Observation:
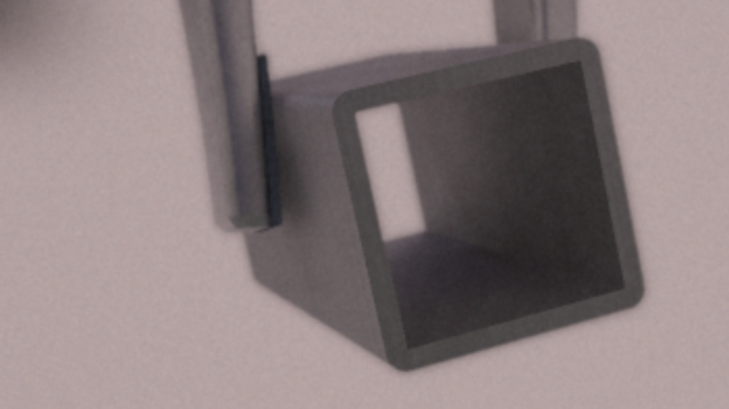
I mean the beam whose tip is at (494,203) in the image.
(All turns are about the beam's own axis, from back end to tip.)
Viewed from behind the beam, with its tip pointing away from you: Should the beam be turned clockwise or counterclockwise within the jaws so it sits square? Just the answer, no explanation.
Counterclockwise
